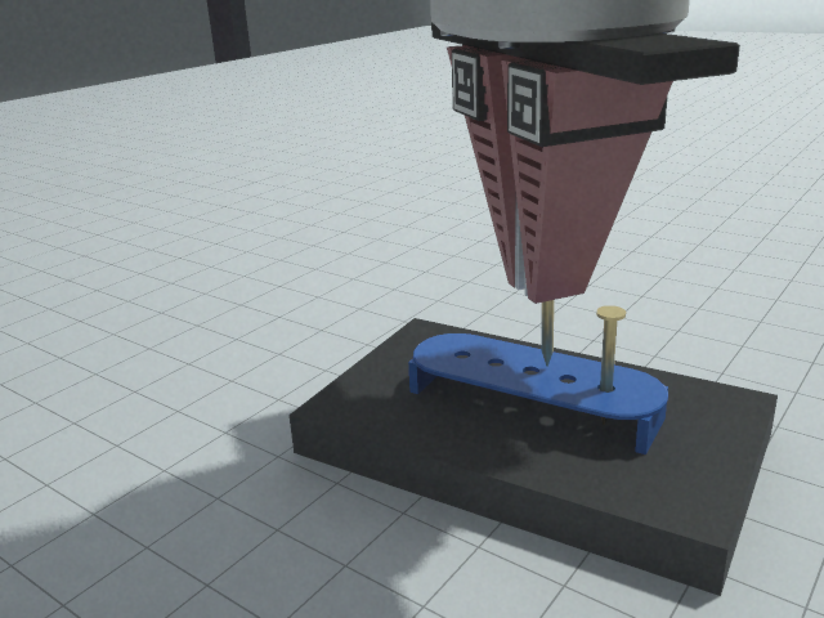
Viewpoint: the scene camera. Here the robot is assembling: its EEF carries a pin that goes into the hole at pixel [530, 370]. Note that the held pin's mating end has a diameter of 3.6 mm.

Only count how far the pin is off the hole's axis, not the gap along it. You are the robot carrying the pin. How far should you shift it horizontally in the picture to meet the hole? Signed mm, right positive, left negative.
-4.8 mm

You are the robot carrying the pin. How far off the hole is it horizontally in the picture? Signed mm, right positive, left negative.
+4.8 mm

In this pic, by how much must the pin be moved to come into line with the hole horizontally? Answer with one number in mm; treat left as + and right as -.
+4.8 mm

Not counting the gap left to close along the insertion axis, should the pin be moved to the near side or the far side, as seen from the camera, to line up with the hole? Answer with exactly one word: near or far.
near

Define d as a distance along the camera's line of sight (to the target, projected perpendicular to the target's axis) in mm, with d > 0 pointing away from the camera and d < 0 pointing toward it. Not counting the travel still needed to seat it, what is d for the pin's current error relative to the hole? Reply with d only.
1.3

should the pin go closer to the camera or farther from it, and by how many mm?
closer to the camera, 1.3 mm
